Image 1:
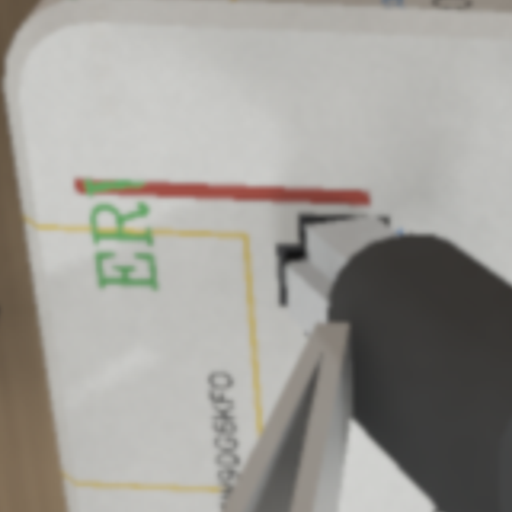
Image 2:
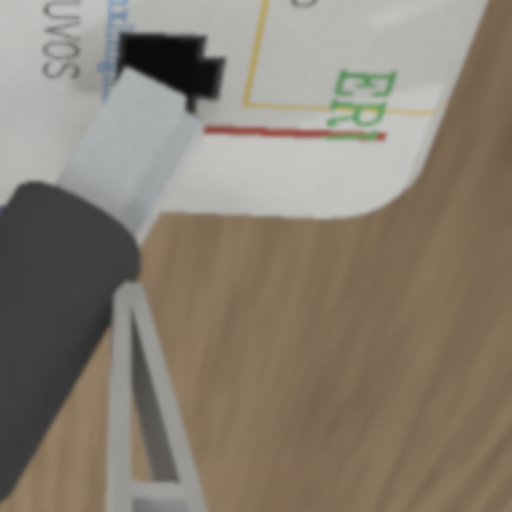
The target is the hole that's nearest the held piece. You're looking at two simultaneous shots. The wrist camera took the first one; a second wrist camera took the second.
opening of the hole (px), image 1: [346, 277]
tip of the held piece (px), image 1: [343, 279]
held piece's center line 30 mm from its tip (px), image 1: [472, 390]
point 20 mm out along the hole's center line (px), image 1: [315, 398]
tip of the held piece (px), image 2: [155, 106]
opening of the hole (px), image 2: [158, 76]
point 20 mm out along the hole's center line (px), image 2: [156, 244]
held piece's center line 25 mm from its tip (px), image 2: [31, 312]
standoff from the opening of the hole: 0.003 m
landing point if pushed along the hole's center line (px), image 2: [156, 85]
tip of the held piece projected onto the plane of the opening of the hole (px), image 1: [346, 265]
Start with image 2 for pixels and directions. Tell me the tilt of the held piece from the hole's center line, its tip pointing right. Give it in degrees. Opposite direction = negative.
+28
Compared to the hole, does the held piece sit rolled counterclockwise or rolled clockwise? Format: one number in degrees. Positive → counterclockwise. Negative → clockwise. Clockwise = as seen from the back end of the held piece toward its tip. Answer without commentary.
0
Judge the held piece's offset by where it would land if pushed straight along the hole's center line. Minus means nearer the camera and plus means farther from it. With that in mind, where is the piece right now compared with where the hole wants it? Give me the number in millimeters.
+1 mm
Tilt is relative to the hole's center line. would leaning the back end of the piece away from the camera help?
no
